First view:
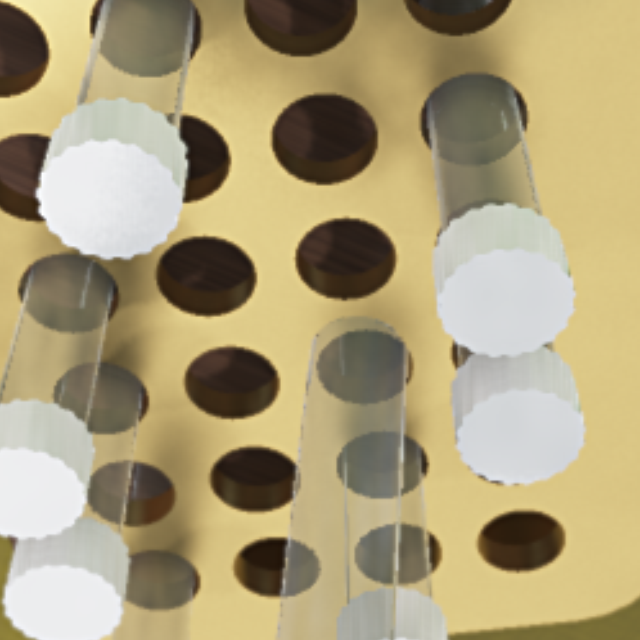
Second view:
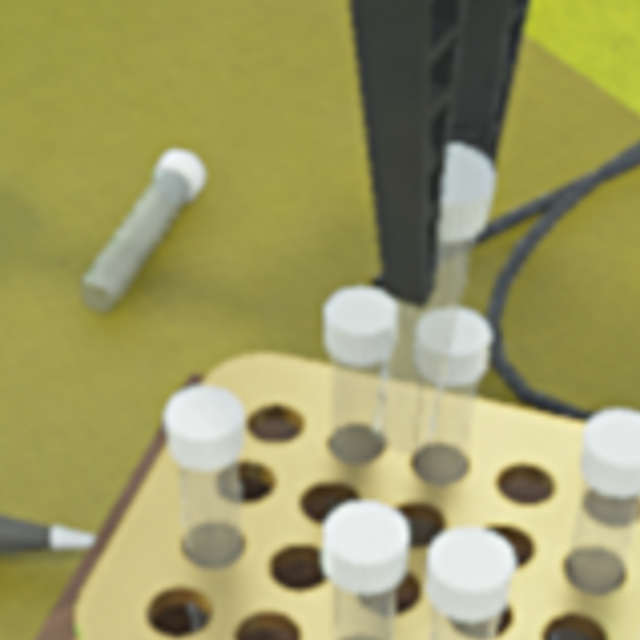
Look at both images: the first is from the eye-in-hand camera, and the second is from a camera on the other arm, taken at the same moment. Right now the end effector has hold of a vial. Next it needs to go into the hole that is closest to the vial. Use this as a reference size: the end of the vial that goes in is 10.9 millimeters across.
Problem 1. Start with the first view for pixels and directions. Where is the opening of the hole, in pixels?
[345, 259]

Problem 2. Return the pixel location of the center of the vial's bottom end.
[359, 346]

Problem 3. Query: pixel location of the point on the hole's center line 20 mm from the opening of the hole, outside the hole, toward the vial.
[348, 361]

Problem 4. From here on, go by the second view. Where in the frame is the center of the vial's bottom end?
[403, 432]

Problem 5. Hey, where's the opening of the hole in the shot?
[415, 524]

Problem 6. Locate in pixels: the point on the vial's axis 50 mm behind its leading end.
[438, 239]

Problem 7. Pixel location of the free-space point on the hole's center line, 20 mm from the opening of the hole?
[421, 453]

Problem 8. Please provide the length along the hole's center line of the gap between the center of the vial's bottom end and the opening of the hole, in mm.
22.7 mm

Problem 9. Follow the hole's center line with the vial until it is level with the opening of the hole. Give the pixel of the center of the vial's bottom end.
[397, 513]

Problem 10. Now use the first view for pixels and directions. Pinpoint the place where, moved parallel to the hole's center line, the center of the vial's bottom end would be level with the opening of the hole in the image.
[354, 230]

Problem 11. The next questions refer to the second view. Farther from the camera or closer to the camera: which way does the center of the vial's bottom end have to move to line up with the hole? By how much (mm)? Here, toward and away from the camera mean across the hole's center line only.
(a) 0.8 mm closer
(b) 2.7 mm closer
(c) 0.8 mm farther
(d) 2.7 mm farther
b

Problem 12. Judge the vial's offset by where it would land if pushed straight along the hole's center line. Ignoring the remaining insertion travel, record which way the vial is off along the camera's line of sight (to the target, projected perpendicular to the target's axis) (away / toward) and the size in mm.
Away, 2.7 mm

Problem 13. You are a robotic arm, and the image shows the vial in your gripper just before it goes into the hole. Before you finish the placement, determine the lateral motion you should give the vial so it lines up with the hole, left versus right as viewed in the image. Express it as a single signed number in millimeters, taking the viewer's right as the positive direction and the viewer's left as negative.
+3.7 mm

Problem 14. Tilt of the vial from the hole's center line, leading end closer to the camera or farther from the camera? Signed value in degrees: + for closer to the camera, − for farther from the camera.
-6.9

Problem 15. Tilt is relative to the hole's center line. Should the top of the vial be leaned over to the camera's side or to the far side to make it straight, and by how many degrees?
To the far side, 6.9 degrees.

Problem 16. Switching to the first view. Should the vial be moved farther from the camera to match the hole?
Yes

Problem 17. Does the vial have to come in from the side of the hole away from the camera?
No
